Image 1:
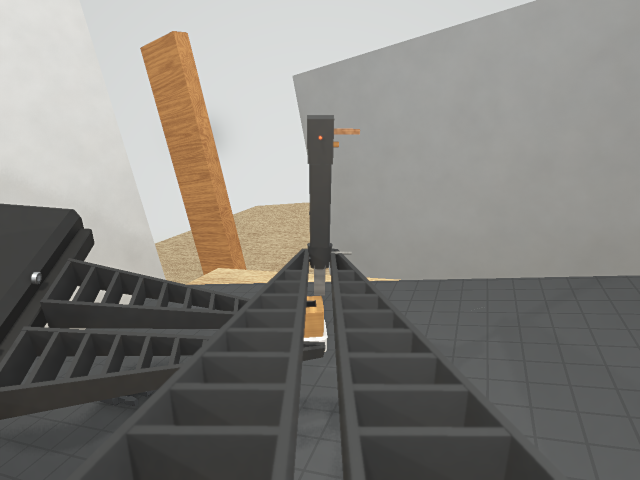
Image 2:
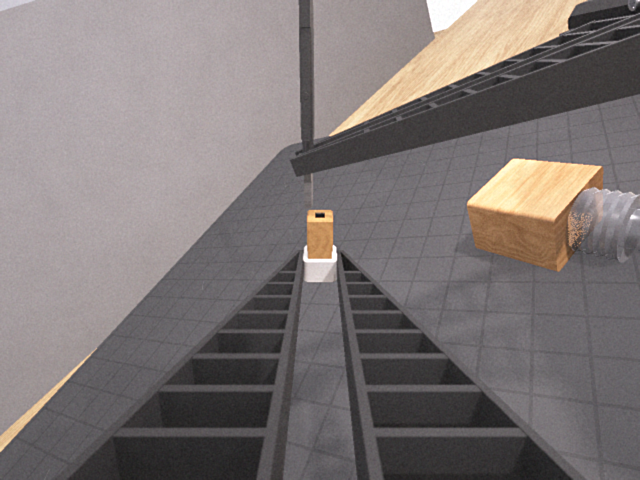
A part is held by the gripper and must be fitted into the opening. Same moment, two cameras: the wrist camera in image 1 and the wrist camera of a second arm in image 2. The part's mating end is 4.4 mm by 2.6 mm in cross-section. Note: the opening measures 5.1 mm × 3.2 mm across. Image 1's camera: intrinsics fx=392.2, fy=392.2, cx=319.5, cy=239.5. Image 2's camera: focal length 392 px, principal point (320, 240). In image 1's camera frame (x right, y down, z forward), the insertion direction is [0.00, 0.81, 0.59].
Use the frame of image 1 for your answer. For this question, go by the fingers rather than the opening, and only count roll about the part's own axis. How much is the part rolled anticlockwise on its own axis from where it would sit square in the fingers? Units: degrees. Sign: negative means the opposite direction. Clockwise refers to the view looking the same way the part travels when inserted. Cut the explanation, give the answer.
0
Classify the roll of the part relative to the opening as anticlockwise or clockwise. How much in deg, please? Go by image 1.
6° clockwise
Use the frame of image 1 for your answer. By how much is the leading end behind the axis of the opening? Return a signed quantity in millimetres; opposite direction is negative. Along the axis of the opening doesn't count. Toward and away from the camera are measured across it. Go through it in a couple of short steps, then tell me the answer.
Image 1: leading end at (319, 293), opening at (309, 303)
Image 2: leading end at (308, 206), opening at (319, 215)
Let g be the gap along the axis, d the offset away from image 1's camera, and s the offset to the right in image 1
s ≈ 4.2 mm
In image 1 it looks 4.2 mm out along the axis: 0.7 g + 0.71 d - 0.01 s = 4.2
In image 2 it looks -4.1 mm across the axis (right is positive): -1.0 d + 0.09 s = -4.1
Solving: g = 1.5 mm, d = 4.5 mm
Answer: 4.5
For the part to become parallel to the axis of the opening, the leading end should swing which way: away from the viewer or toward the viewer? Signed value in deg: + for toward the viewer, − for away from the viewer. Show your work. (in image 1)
Leading end at (319, 293)
50 mm back along its center line: (320, 184)
If it were straight, that would be at (320, 184)
The difference has a component of 0.0 px away from the viewer
At about 1.44 px/mm, that's 0.0 / 1.44 = 0.0 mm
Its rear end leans asin(0.0 / 50) = 0° that way
Answer: 0
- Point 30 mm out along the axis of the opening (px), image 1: (308, 244)
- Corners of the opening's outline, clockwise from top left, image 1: (302, 301), (315, 300), (315, 306), (303, 307)
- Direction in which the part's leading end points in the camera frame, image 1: [0.00, 0.81, 0.59]
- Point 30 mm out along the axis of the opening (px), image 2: (319, 129)
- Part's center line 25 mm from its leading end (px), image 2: (307, 137)
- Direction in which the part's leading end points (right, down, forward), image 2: [0.00, 0.91, 0.42]
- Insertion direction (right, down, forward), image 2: [0.00, 0.91, 0.42]
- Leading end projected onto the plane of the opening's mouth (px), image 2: (308, 210)
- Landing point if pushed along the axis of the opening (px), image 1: (319, 295)
